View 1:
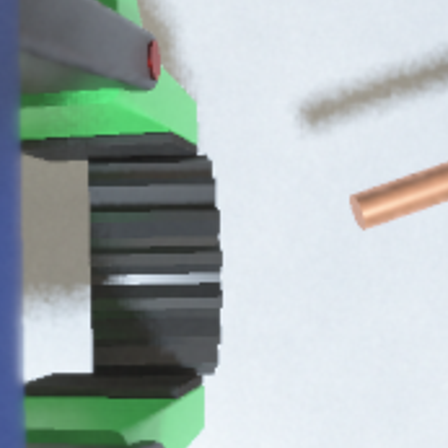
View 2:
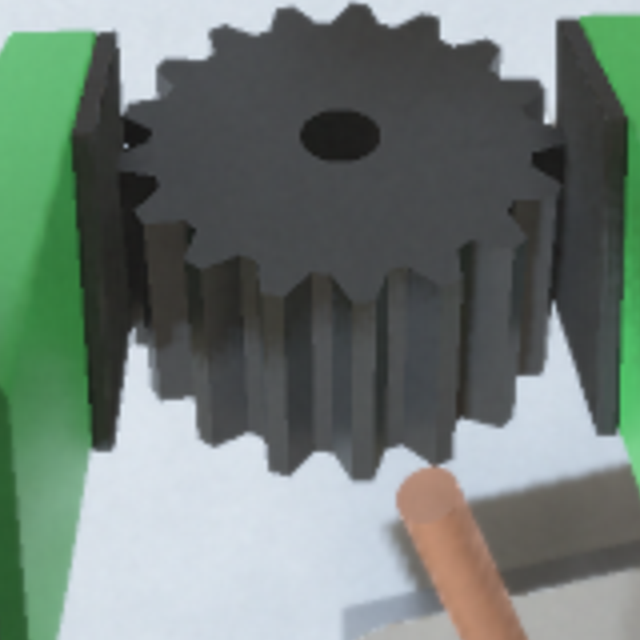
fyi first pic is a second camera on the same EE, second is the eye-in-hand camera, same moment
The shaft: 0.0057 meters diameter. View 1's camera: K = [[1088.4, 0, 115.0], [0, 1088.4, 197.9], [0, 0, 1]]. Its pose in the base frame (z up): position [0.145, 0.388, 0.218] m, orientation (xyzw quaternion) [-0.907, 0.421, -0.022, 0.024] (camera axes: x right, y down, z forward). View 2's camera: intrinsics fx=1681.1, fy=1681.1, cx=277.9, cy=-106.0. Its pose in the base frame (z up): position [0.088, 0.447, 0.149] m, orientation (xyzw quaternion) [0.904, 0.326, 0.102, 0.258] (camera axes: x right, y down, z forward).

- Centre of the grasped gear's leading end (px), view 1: [209, 264]
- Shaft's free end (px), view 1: [357, 212]
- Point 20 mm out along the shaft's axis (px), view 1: [233, 255]
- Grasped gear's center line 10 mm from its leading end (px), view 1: [143, 265]
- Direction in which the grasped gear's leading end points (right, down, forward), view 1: [1.00, -0.02, 0.03]
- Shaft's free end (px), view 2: [427, 494]
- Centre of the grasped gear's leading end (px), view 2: [341, 309]
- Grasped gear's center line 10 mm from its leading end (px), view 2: [340, 216]
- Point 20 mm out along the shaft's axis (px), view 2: [356, 342]
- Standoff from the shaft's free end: 23.9 mm
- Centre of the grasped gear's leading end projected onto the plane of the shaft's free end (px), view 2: [427, 493]
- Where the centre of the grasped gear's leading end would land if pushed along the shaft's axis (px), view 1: [357, 212]
